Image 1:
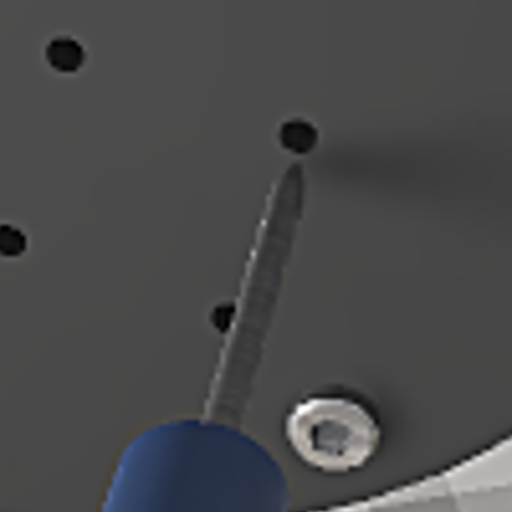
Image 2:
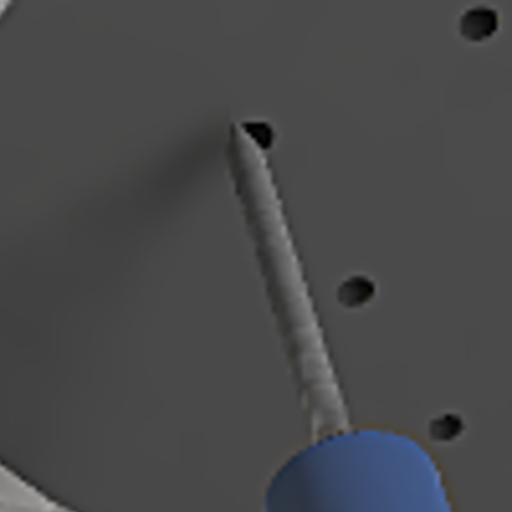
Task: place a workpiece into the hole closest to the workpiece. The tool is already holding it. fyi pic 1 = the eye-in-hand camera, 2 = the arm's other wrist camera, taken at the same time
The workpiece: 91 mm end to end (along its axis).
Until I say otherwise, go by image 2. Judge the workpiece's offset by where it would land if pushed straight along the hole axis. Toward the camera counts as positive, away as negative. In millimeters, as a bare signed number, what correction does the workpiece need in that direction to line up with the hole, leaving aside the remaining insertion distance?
-1.8

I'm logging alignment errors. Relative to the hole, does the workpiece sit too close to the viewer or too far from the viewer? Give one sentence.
It sits too close to the viewer.

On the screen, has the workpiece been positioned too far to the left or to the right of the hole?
It has been positioned too far to the left.
